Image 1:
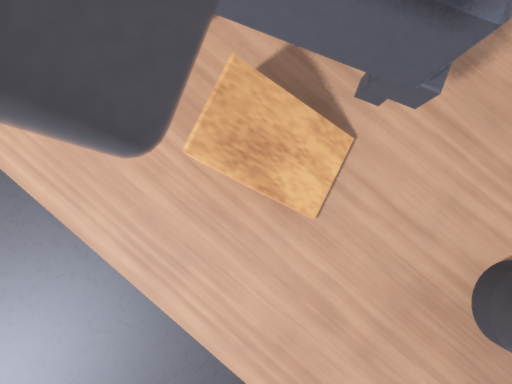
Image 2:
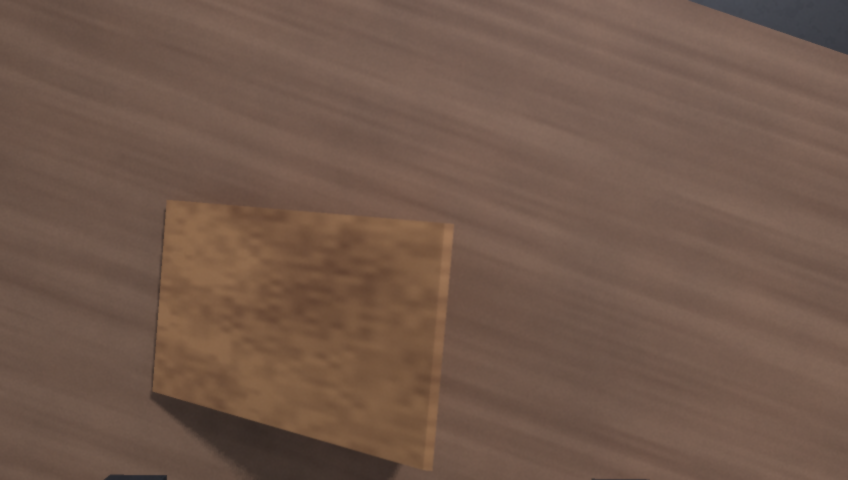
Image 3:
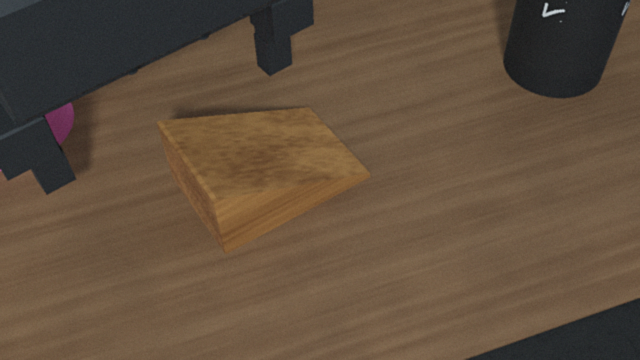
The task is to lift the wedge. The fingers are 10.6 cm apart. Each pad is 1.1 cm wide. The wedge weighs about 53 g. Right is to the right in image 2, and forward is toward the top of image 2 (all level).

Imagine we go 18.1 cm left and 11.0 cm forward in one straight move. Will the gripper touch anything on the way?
Yes.
